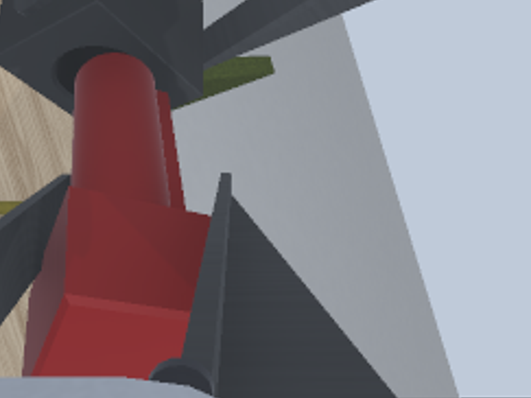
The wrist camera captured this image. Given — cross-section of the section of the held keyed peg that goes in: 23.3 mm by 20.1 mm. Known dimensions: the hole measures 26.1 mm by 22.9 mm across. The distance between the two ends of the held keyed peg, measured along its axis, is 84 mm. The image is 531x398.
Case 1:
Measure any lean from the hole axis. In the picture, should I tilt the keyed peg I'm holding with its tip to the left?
No
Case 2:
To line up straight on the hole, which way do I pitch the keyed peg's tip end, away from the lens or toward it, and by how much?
Toward the lens, 19°
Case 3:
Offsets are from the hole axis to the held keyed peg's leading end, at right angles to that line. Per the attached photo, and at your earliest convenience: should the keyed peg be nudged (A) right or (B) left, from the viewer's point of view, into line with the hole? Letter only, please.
B
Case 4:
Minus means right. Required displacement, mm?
4 mm
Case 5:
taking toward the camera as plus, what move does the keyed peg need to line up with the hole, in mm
-2 mm
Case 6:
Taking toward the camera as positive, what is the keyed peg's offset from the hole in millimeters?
2 mm
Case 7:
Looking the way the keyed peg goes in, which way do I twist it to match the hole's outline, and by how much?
Clockwise, 32°
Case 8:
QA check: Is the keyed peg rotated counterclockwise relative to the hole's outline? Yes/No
Yes
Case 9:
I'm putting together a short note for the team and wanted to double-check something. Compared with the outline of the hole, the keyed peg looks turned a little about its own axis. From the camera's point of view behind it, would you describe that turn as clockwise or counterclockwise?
Counterclockwise
